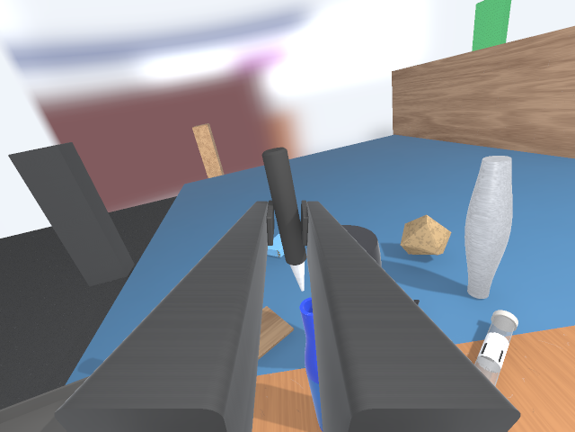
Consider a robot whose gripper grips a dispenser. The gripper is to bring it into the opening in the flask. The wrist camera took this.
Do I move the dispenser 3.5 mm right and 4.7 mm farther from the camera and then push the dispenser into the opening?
Yes. It's already straight, so go ahead.

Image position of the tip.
(302, 290)

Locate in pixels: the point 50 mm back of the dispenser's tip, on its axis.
(285, 207)

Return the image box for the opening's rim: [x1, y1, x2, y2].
[303, 299, 320, 312]

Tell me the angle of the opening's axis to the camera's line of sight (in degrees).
47 deg

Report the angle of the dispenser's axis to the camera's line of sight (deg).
50 deg

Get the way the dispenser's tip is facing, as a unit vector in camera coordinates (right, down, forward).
[0.18, 0.90, 0.40]

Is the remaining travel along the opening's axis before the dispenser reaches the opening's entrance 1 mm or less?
No

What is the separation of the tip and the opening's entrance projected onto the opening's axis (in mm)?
16.9 mm

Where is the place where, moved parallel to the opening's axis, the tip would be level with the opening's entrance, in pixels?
(307, 312)

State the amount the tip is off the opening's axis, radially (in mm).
5.8 mm
